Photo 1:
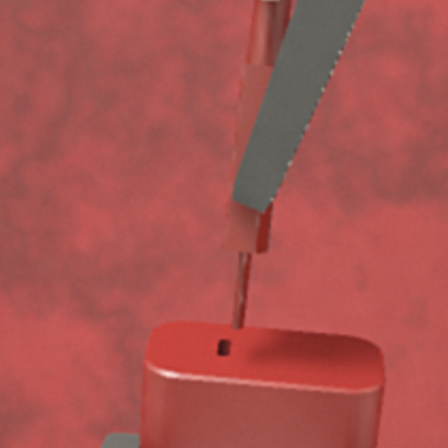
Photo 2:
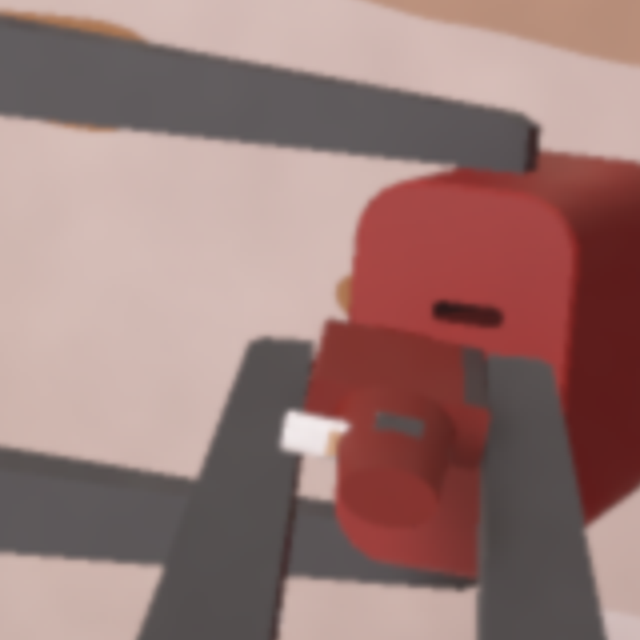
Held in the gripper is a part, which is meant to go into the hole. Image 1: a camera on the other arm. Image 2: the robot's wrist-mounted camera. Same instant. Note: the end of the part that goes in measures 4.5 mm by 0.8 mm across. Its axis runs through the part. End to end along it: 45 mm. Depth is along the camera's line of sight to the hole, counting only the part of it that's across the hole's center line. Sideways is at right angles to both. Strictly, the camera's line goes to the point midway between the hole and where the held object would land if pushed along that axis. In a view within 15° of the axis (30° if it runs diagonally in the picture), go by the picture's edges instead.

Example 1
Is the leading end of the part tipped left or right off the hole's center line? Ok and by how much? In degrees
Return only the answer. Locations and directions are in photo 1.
2 degrees left

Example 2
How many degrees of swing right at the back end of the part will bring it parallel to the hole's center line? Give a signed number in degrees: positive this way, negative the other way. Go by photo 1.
-2

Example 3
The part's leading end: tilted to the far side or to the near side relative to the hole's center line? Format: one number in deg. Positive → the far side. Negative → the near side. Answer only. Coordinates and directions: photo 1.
-18

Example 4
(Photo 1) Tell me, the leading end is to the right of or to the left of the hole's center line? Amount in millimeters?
1.3 mm right

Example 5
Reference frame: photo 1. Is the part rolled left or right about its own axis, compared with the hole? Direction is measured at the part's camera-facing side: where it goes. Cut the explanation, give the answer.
left

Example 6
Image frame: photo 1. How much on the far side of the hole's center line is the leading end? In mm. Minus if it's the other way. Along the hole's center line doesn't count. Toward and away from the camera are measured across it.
-3.2

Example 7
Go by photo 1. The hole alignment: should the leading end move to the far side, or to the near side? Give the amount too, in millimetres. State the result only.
3.2 mm to the far side

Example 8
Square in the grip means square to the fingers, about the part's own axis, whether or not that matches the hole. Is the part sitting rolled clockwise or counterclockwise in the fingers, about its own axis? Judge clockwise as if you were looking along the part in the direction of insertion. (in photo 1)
clockwise
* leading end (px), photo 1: (237, 328)
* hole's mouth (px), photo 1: (224, 347)
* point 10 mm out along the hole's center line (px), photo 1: (230, 262)
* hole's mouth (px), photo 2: (467, 314)
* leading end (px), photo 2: (402, 336)
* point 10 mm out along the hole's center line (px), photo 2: (420, 333)
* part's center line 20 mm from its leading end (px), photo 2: (397, 397)
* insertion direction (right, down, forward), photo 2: [0.32, -0.15, 0.93]
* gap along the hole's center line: 3.8 mm
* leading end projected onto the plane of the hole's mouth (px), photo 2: (420, 329)
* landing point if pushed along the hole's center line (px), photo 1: (235, 360)
